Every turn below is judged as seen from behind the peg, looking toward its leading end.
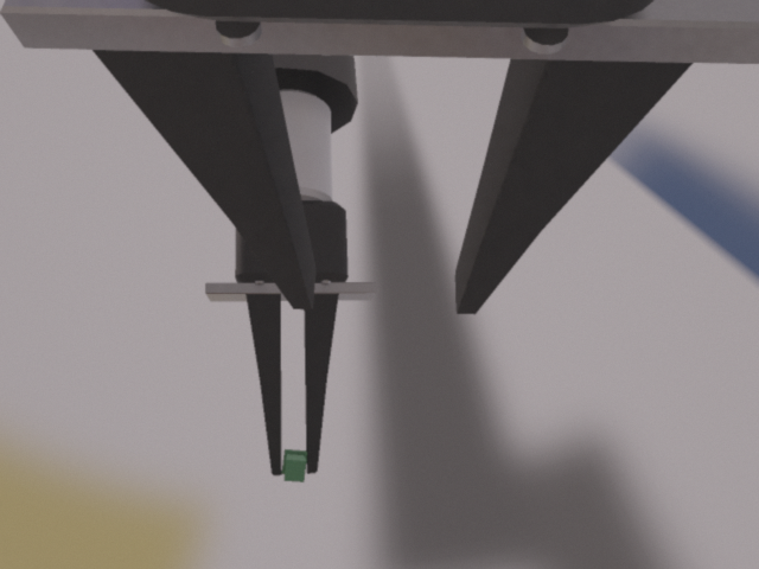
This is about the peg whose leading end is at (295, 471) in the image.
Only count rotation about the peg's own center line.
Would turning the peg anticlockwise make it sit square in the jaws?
no
